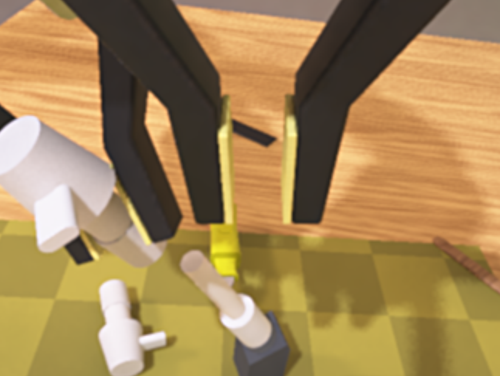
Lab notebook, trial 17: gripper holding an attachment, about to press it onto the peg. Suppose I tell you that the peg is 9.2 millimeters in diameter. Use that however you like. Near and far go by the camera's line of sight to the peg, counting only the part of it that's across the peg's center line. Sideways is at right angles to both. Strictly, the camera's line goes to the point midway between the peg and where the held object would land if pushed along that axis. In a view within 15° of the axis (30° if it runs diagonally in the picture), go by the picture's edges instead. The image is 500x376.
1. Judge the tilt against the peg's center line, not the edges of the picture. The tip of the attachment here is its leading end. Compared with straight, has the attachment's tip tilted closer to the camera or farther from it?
Farther from the camera.
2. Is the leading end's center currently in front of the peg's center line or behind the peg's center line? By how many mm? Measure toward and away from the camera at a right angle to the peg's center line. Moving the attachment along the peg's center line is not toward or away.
10.0 mm in front
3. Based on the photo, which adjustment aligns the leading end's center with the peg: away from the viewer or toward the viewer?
Away
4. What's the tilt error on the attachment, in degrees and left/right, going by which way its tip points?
5.8° right
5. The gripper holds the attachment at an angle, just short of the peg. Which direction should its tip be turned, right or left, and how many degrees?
Left, 5.8 degrees
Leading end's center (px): [146, 245]
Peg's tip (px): [191, 261]
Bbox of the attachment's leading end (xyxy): [126, 223, 167, 268]
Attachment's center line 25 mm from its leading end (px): [90, 204]
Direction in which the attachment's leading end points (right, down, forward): [0.43, 0.49, 0.76]
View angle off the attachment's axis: 45.6 degrees
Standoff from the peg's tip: 30.1 mm
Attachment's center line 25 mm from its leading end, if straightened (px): [96, 195]
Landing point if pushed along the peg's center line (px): [192, 291]
